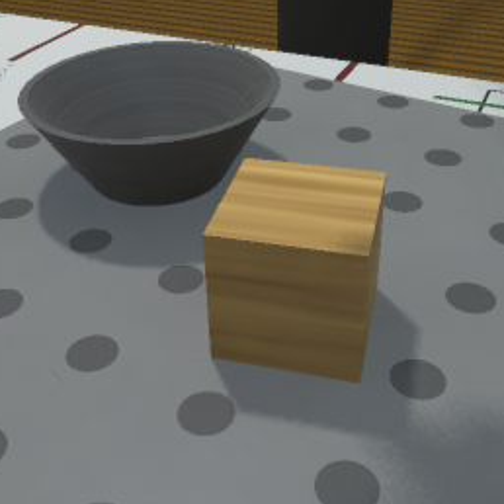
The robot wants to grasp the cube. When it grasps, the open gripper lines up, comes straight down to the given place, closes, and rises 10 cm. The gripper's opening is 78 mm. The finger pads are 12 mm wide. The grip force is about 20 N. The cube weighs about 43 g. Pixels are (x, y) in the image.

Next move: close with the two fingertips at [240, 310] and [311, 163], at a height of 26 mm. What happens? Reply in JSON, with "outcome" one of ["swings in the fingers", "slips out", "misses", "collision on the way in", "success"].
{"outcome": "success"}
